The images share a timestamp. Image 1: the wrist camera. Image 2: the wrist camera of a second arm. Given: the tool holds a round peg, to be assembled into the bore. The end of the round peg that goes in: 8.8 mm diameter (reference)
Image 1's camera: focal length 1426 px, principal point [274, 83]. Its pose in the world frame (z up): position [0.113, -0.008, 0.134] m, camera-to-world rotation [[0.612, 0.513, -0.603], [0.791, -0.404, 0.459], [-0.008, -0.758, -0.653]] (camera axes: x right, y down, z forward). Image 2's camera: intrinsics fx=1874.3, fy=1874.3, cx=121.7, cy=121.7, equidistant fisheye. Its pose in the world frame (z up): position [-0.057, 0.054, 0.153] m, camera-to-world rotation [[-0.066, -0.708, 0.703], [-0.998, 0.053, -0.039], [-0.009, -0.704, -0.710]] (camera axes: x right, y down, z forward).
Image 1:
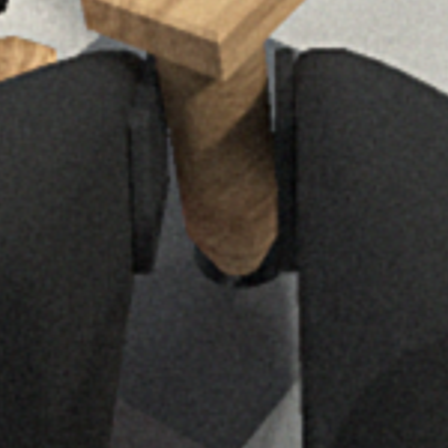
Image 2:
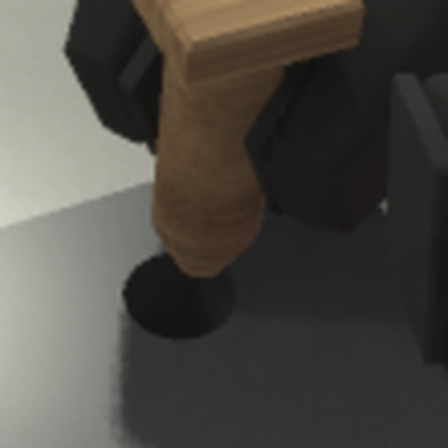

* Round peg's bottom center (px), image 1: [239, 258]
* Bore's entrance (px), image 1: [242, 250]
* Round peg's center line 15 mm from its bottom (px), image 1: [222, 137]
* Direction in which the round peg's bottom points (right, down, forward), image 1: [0.08, 0.76, 0.65]
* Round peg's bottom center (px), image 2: [201, 257]
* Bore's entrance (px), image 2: [179, 294]
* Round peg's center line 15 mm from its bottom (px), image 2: [216, 134]
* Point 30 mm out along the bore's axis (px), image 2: [185, 19]
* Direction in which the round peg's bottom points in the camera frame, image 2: [-0.05, 0.67, 0.74]
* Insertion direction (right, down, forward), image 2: [0.01, 0.70, 0.71]
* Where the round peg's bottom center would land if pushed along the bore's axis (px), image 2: [200, 273]
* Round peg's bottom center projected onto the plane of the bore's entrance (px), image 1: [239, 273]

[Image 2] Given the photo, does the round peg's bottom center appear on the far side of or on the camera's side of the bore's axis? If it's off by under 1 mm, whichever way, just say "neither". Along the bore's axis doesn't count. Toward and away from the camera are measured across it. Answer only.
Far side

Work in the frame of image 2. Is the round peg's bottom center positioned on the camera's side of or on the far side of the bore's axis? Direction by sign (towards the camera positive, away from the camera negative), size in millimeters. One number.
-2.3

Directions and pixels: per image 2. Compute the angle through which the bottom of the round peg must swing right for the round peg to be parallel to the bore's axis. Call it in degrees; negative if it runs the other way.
+3.3

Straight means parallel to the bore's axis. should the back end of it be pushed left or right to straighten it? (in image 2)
left
